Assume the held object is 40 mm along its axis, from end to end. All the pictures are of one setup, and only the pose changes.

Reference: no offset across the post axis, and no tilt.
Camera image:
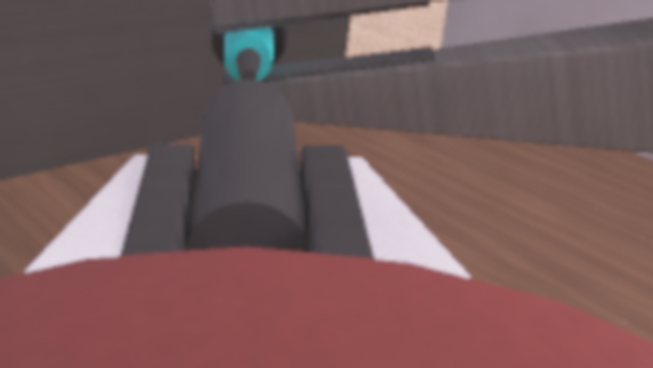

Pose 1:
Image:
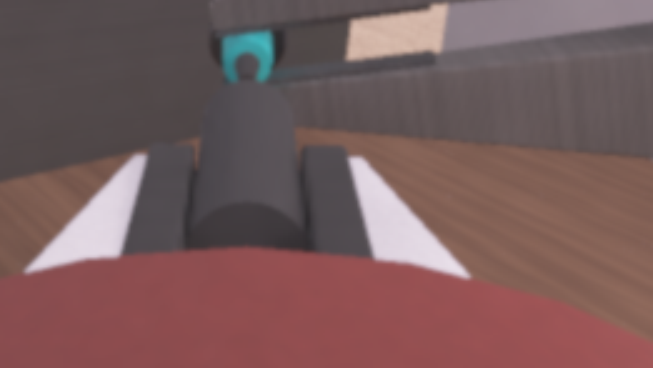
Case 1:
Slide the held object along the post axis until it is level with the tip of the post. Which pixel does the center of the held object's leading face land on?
[248, 80]

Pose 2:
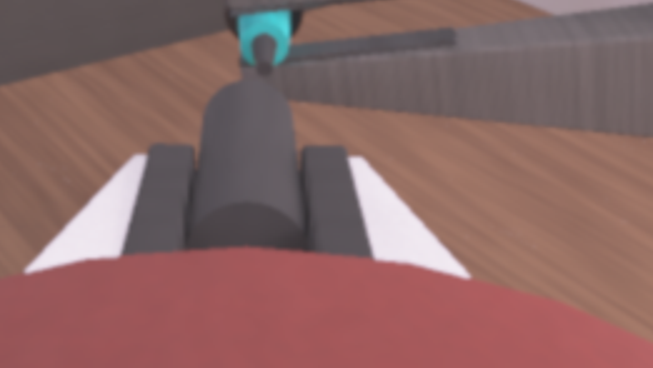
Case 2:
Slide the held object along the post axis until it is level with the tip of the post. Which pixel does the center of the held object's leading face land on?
[249, 70]

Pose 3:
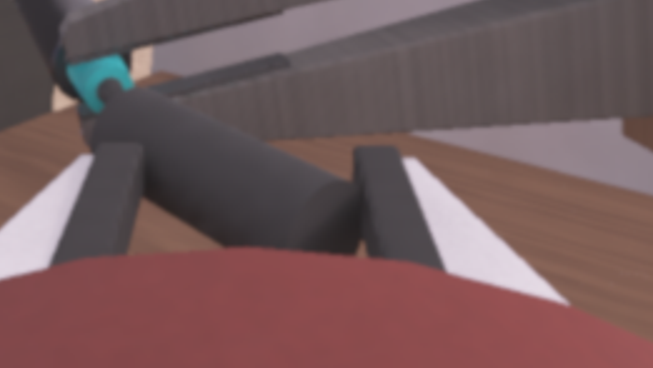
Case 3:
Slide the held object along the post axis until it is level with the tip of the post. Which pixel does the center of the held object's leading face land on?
[108, 98]

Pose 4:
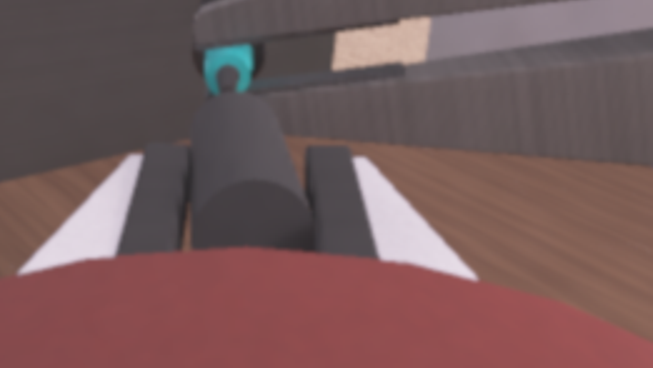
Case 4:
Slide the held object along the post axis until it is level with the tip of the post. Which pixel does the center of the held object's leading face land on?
[235, 73]

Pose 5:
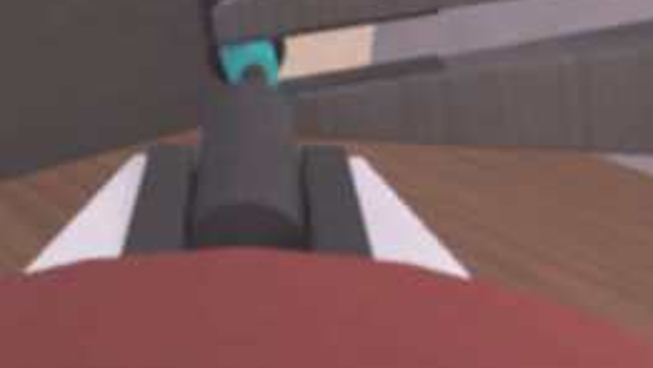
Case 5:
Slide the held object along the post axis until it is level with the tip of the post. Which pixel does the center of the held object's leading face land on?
[241, 94]

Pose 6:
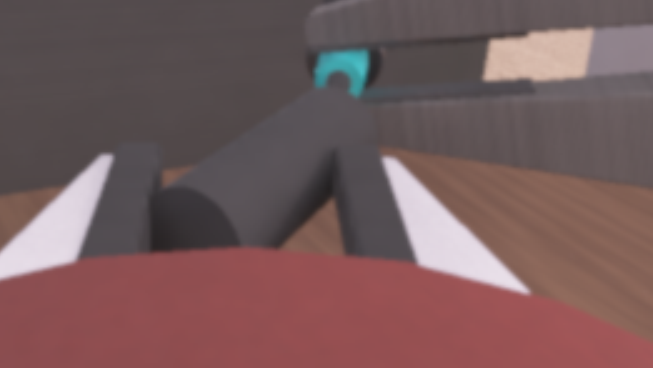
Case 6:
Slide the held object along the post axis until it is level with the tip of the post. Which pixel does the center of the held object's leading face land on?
[344, 80]

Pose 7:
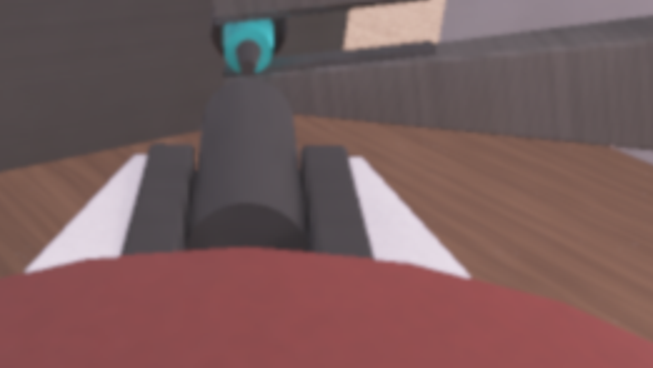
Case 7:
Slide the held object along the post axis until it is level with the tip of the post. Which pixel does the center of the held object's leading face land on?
[248, 76]
